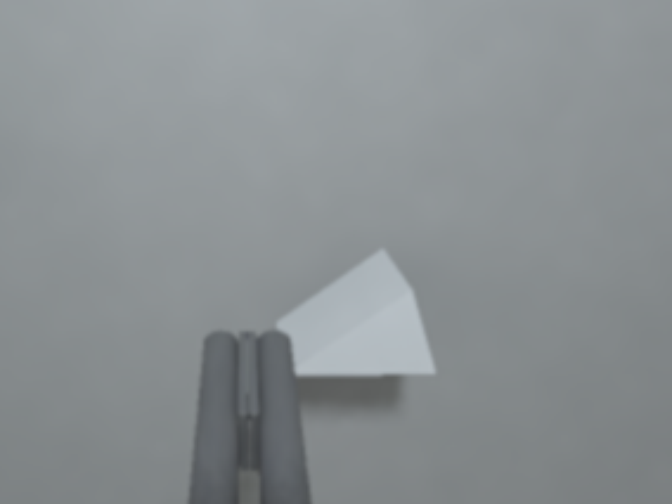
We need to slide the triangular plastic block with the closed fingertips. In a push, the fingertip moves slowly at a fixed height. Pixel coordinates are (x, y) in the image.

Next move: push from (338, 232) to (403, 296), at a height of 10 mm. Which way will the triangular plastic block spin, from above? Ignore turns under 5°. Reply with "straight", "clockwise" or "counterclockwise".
clockwise
